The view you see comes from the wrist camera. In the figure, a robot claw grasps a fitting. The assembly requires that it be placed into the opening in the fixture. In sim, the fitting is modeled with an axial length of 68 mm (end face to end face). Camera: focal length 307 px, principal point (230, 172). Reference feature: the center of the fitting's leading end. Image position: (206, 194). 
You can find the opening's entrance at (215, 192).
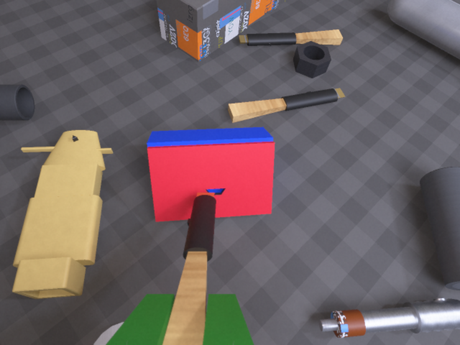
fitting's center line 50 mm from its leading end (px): (192, 290)
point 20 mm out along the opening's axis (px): (220, 215)
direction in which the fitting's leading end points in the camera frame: [0.00, -0.44, 0.90]
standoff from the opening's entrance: 2.7 mm
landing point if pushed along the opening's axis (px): (205, 191)
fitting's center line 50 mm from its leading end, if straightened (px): (216, 278)

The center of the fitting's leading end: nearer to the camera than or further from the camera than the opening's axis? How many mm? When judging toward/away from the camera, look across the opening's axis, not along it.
nearer, 0.9 mm

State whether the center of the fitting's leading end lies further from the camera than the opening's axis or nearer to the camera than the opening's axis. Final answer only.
nearer

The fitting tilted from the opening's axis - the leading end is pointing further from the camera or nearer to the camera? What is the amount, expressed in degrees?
nearer, 3 degrees

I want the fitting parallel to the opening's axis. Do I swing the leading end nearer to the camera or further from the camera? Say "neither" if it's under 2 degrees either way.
further

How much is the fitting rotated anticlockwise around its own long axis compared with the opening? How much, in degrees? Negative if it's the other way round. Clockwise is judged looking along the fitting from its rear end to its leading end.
0

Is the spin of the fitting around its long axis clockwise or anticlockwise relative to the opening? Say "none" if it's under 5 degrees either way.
none

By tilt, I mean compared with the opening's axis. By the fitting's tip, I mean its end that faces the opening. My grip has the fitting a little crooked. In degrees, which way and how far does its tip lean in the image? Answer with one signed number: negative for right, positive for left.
-8°
